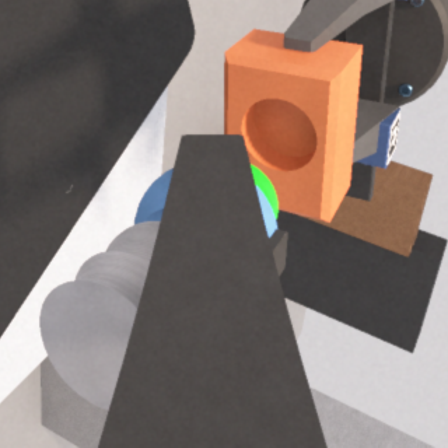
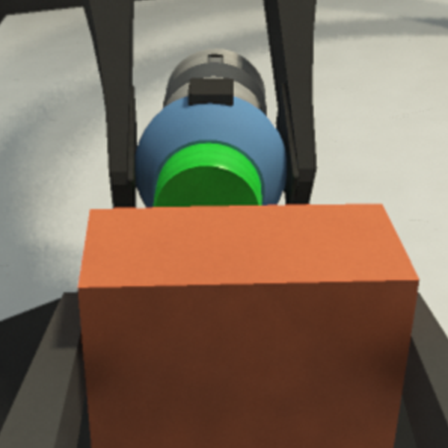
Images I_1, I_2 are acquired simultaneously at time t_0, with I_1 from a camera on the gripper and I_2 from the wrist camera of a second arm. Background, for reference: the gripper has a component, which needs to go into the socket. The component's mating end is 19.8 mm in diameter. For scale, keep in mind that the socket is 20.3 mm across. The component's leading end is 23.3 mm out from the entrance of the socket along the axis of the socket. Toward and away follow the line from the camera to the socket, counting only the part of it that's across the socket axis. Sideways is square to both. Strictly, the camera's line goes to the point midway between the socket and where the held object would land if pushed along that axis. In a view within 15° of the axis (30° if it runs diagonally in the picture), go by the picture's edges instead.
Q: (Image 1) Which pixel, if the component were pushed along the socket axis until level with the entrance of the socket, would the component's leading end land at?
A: (274, 152)
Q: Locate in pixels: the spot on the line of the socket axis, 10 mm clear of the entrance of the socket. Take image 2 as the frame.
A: (241, 246)
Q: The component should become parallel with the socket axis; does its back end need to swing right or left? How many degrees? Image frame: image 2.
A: Left, 4.9 deg
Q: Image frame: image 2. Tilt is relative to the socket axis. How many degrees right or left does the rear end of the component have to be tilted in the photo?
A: 4.9° left.
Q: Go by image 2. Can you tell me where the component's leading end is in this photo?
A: (207, 212)
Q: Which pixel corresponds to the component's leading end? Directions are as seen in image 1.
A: (238, 197)
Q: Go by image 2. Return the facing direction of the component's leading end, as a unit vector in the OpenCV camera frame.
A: [-0.05, 0.49, -0.87]
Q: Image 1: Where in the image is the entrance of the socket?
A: (278, 135)
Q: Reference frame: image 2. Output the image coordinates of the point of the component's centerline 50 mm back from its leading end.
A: (214, 107)
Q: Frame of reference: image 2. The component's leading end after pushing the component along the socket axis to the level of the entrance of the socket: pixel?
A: (214, 285)
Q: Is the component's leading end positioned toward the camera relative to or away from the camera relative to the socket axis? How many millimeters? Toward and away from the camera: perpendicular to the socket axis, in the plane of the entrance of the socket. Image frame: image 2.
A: Away, 0.2 mm
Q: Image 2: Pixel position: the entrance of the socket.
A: (246, 280)
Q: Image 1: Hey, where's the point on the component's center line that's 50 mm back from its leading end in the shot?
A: (121, 325)
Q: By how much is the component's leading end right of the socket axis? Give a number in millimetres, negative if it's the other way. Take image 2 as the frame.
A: -5.1
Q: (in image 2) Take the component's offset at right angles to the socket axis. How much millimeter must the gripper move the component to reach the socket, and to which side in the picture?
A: 5.1 mm to the right
